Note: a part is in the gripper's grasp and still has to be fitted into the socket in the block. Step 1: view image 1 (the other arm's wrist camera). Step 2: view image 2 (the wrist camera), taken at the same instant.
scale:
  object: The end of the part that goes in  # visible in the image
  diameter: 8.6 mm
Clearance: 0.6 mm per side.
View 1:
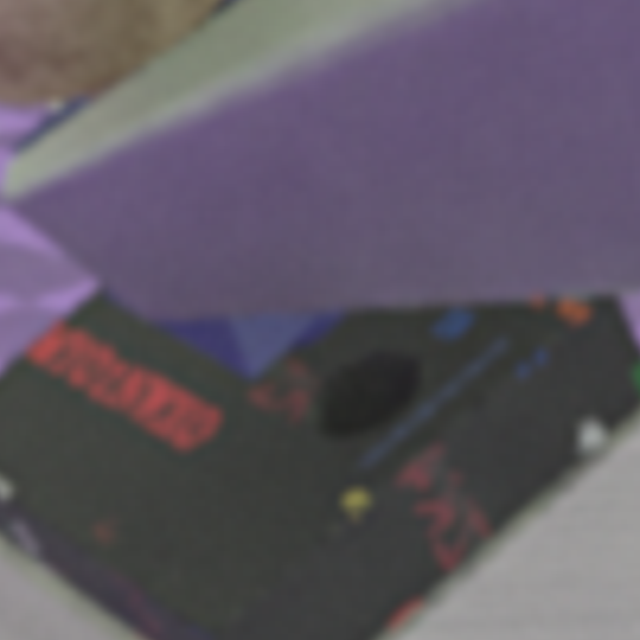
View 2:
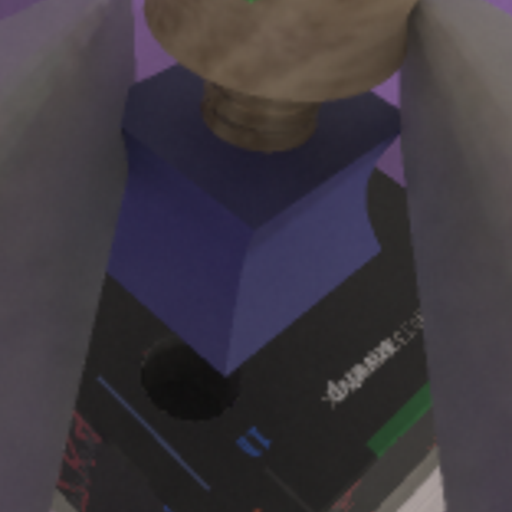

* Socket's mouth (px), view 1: (365, 393)
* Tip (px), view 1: (303, 311)
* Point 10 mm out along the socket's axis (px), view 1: (313, 300)
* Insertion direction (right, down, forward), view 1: [0.49, 0.64, 0.59]
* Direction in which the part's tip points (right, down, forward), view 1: [0.51, 0.60, 0.62]
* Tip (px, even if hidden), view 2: (222, 298)
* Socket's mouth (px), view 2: (191, 375)
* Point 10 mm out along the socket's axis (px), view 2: (210, 299)
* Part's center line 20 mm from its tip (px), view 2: (255, 132)
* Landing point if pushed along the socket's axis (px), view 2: (206, 360)
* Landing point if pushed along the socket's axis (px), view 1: (346, 387)
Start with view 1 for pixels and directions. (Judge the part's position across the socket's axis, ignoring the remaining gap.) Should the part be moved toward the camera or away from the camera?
toward the camera
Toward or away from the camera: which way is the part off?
Away from the camera
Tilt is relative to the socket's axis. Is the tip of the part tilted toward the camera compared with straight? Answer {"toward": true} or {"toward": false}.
{"toward": false}
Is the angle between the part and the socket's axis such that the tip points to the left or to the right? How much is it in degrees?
1° right
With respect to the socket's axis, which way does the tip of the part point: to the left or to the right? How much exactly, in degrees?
1° right
